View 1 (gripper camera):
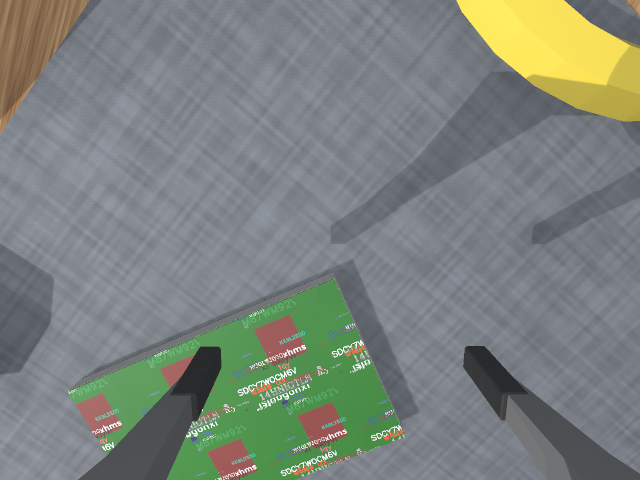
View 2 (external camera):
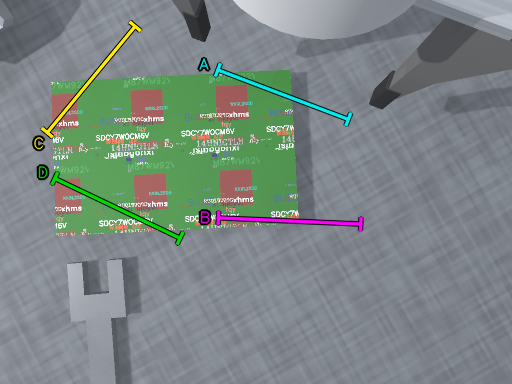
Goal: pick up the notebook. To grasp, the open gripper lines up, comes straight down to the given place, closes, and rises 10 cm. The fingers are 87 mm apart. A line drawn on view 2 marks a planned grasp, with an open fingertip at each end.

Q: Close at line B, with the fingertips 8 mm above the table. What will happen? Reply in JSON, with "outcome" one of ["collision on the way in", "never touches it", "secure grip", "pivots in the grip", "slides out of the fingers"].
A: {"outcome": "collision on the way in"}
